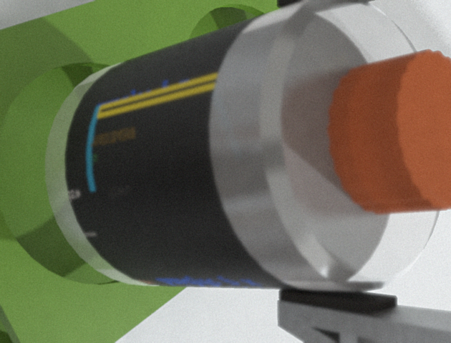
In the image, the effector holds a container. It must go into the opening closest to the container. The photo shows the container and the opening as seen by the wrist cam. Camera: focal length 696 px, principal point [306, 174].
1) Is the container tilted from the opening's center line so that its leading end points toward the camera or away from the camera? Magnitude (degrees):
0°
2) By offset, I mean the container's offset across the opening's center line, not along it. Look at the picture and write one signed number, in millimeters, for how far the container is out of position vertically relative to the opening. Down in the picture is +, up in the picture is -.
+1.7 mm
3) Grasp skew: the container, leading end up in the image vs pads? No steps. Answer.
No
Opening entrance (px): [103, 172]
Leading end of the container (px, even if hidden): [143, 174]
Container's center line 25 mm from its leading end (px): [221, 162]
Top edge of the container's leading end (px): [127, 74]
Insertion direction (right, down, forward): [-0.75, 0.09, 0.66]
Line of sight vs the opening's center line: 33°
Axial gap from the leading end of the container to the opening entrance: 0.0151 m
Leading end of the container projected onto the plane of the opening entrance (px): [104, 180]
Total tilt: 0°
